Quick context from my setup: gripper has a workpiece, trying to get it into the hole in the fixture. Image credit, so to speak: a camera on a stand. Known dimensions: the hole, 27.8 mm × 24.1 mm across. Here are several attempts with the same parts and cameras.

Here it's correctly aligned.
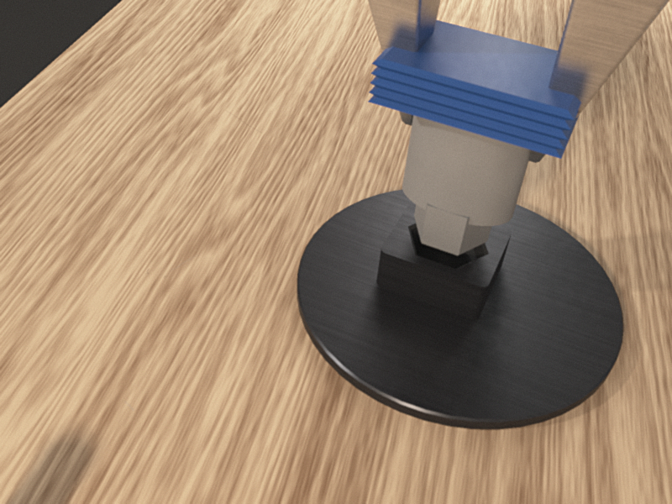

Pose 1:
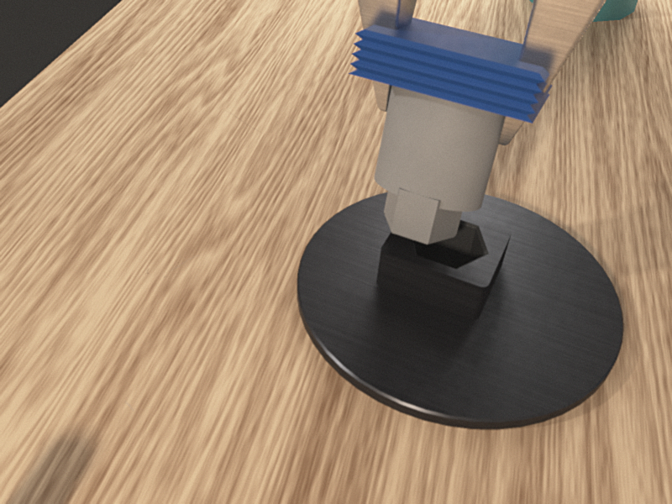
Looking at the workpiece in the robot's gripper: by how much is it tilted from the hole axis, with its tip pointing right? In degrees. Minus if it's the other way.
-2.1

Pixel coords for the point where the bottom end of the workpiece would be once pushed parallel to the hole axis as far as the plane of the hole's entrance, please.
[417, 232]

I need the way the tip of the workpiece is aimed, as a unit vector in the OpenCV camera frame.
[-0.15, 0.86, 0.49]

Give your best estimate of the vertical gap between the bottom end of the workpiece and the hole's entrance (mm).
2.8 mm

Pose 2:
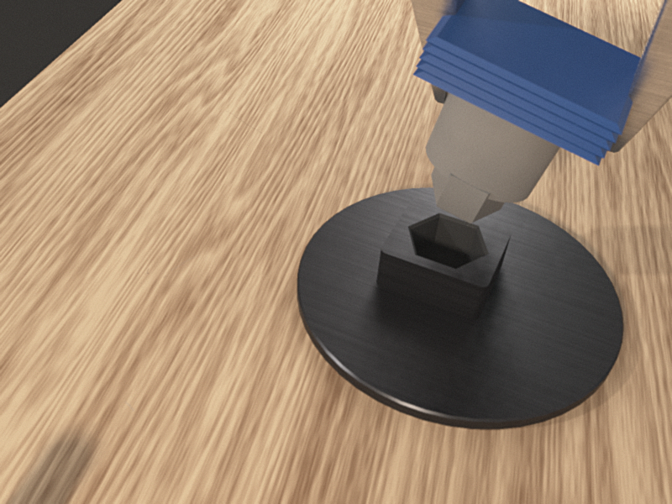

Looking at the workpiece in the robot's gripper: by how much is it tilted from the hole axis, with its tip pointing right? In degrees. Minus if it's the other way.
-10.5

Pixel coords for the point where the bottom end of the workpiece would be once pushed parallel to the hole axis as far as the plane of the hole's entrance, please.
[457, 222]

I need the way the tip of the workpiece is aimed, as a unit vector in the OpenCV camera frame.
[-0.20, 0.57, 0.80]

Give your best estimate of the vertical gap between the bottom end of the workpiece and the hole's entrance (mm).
12.7 mm

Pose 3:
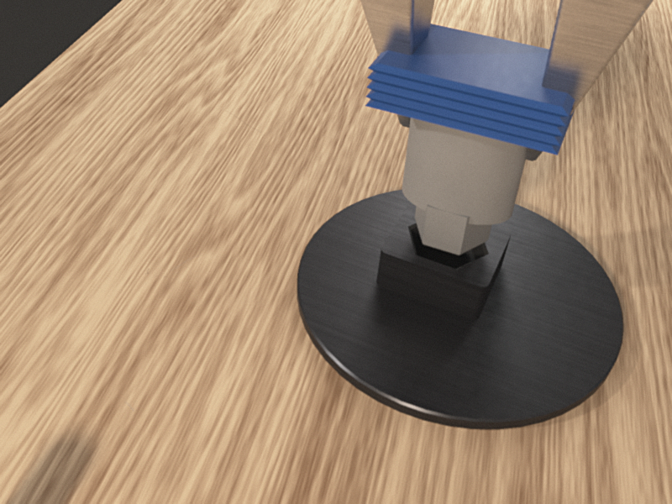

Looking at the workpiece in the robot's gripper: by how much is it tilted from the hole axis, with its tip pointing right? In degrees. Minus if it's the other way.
+1.7

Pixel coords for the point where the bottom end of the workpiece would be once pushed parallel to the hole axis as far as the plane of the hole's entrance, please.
[449, 236]

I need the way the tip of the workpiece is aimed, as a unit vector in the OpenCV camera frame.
[-0.04, 0.75, 0.66]

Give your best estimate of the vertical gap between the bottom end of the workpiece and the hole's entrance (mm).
2.5 mm

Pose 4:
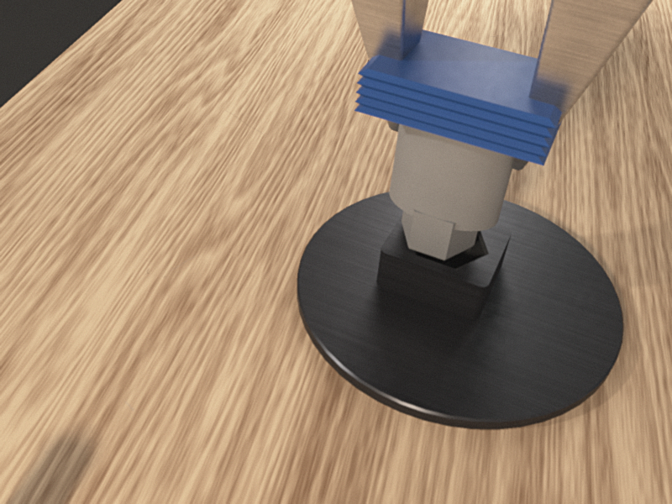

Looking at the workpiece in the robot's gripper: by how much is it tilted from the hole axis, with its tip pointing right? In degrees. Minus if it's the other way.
0.0

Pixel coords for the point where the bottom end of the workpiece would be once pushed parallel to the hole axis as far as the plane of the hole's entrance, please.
[436, 235]

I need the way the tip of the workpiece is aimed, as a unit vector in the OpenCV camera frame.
[-0.07, 0.74, 0.67]

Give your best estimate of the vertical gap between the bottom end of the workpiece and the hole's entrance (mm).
0.1 mm

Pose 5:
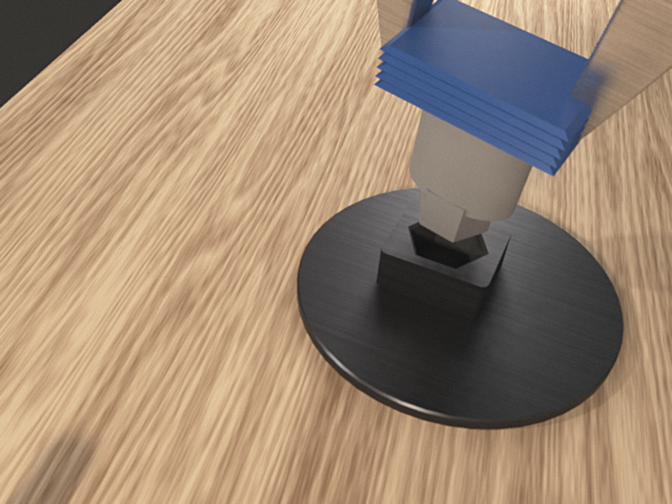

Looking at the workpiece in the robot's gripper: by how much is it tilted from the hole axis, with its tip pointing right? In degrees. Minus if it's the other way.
-3.4

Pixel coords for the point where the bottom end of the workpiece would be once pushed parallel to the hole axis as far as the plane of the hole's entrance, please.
[447, 235]

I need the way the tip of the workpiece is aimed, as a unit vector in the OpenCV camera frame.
[-0.09, 0.63, 0.78]

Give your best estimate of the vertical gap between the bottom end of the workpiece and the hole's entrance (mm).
9.6 mm

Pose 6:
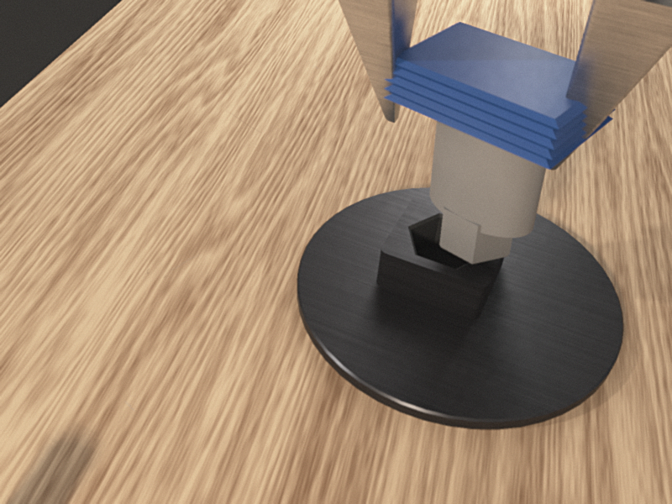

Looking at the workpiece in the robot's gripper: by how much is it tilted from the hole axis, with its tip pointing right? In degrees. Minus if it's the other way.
+4.3

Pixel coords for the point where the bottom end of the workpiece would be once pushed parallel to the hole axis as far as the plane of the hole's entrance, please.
[473, 248]

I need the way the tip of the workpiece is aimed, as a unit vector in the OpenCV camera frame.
[0.00, 0.76, 0.65]

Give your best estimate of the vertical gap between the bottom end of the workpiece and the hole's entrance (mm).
3.9 mm

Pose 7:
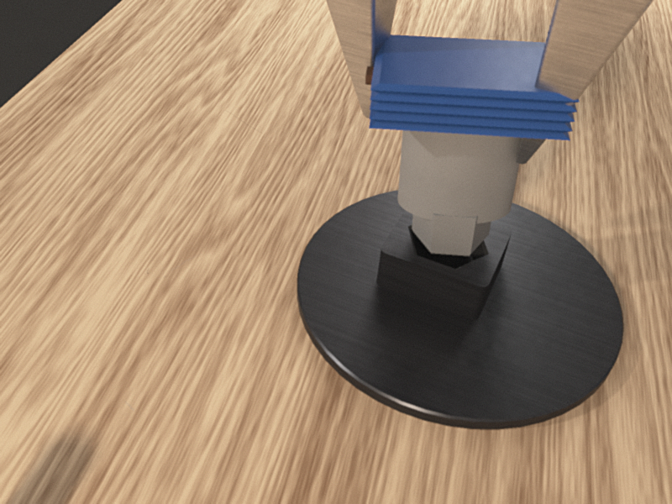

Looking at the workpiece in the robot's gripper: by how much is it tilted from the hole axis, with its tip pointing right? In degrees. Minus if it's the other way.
+4.0

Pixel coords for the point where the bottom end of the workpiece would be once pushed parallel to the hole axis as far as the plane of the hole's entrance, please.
[449, 236]

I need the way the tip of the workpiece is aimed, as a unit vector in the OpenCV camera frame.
[0.00, 0.76, 0.64]

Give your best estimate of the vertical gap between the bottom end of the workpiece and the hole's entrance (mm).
1.0 mm
